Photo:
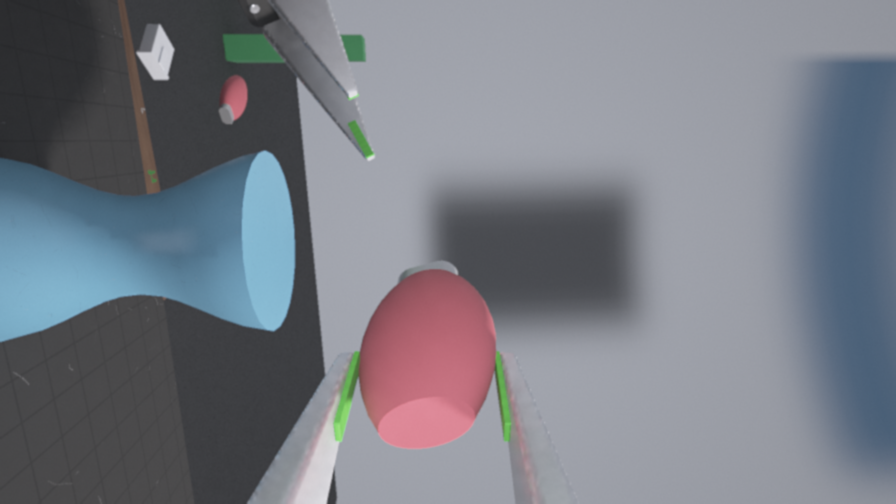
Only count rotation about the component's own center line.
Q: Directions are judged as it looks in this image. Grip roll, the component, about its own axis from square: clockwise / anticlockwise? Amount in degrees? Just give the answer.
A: 15 degrees anticlockwise
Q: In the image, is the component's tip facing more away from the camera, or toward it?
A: Away
